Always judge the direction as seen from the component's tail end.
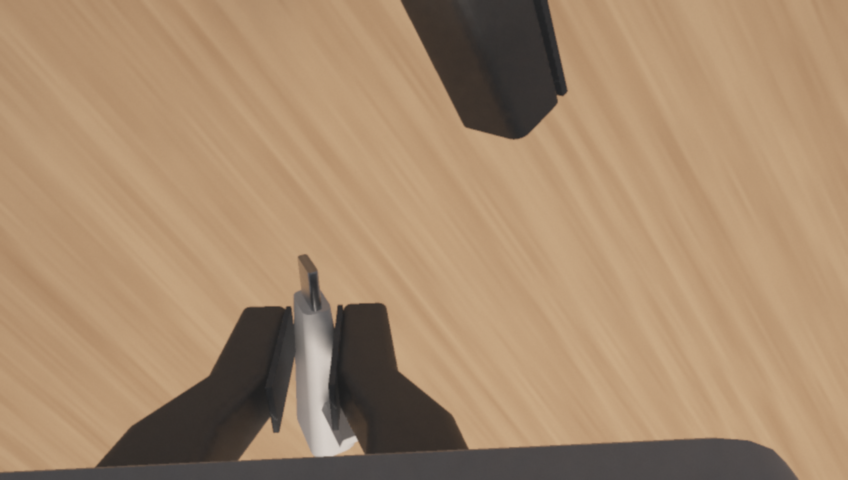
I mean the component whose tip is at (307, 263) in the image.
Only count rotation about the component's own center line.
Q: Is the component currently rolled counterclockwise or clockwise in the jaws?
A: clockwise
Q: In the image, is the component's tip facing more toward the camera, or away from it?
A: toward
